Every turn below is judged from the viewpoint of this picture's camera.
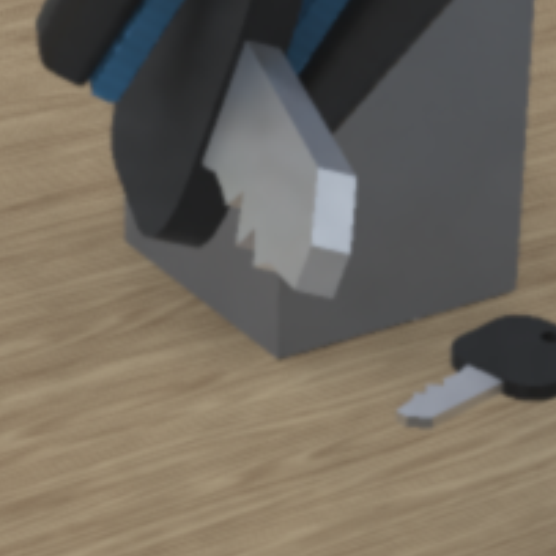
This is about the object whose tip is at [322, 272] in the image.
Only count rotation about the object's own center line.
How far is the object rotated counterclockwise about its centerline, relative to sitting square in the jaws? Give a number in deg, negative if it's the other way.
13
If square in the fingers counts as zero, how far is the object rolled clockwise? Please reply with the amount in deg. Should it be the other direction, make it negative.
-13
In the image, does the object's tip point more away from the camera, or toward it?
Toward
